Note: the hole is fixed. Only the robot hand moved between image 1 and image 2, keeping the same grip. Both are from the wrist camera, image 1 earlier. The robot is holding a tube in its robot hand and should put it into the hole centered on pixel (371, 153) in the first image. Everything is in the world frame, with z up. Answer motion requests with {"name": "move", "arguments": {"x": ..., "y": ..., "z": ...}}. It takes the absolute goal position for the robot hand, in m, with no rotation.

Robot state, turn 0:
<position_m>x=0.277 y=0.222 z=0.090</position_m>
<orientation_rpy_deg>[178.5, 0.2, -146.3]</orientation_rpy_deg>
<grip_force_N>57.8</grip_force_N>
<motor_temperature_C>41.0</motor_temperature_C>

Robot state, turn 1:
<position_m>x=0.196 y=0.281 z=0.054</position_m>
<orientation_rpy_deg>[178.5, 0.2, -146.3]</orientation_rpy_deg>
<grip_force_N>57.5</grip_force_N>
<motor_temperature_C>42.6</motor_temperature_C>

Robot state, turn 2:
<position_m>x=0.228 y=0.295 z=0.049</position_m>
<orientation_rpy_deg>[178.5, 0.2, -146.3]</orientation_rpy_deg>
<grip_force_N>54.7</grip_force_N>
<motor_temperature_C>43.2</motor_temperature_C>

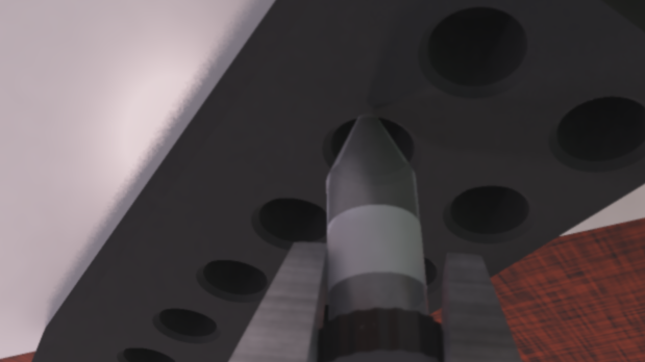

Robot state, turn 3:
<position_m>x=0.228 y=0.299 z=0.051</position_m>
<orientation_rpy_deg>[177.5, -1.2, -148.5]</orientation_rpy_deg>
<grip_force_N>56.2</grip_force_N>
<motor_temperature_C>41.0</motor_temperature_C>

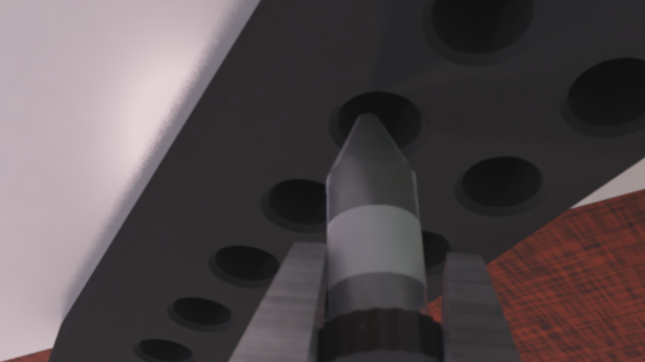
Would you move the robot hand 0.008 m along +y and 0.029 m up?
{"name": "move", "arguments": {"x": 0.228, "y": 0.307, "z": 0.080}}
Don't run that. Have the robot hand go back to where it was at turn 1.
{"name": "move", "arguments": {"x": 0.196, "y": 0.281, "z": 0.054}}
